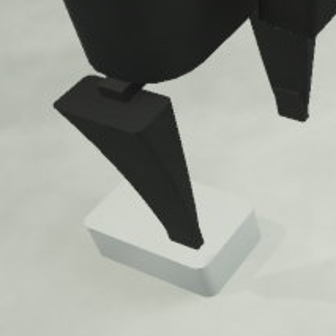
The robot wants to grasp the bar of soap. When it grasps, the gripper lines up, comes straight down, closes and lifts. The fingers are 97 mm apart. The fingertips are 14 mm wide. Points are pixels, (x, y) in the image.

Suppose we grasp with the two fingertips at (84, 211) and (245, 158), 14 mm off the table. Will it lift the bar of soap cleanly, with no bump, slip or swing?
No.
